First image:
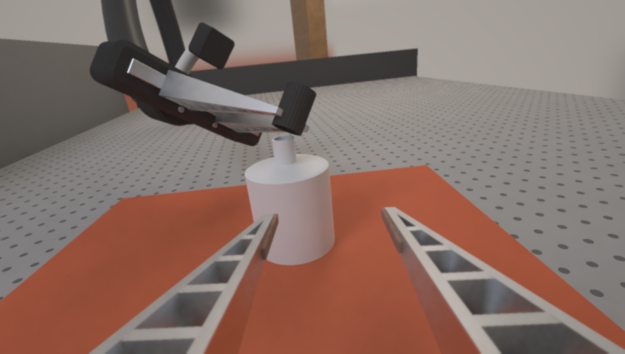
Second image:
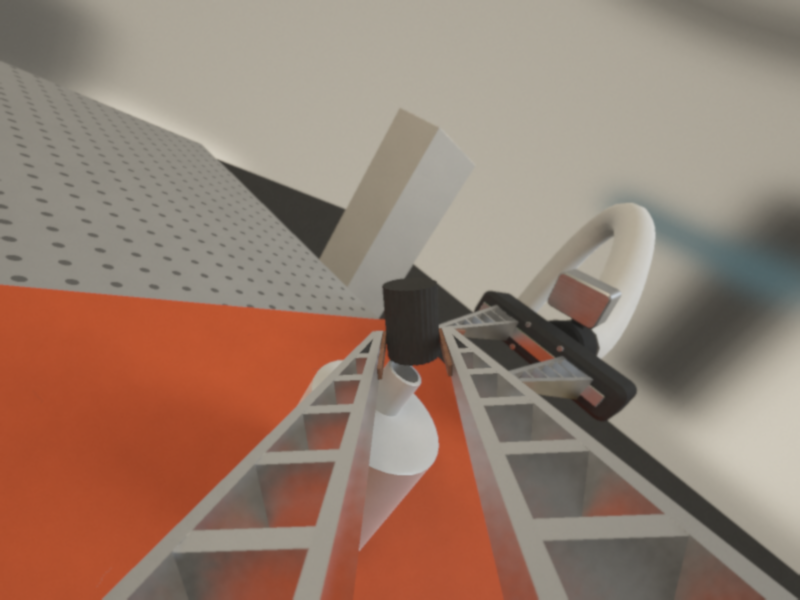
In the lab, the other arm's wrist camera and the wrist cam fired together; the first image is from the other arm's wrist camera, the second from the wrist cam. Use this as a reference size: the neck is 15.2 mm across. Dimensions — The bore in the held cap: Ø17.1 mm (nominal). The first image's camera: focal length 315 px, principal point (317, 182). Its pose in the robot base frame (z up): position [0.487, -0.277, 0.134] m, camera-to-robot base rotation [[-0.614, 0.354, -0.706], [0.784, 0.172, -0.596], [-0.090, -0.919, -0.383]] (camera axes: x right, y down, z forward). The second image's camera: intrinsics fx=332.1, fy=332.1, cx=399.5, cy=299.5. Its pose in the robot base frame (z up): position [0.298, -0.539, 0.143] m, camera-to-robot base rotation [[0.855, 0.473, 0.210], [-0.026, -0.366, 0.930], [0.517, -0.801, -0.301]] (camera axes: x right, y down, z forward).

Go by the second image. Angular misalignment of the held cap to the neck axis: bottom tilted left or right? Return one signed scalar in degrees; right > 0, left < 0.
34
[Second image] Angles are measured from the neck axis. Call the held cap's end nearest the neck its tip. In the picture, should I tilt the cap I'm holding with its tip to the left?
Yes
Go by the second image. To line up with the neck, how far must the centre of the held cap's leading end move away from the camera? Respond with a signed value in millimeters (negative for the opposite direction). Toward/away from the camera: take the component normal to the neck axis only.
-4.6
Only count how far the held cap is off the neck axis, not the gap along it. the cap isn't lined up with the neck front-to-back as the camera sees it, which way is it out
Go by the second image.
back, away from the camera
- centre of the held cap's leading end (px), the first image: (286, 129)
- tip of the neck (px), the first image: (282, 138)
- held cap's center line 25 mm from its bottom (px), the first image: (299, 94)
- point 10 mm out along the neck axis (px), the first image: (281, 123)
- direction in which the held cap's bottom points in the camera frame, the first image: [-0.35, 0.94, -0.03]
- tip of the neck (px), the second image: (405, 371)
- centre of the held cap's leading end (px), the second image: (413, 353)
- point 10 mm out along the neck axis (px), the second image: (418, 352)
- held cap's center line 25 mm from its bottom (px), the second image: (410, 293)
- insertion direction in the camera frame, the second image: [-0.52, 0.80, 0.30]
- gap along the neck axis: 6.1 mm
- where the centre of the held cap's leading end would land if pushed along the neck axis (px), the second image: (405, 365)
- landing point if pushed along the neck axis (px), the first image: (287, 138)
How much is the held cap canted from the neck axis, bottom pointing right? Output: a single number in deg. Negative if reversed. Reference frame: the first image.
-28
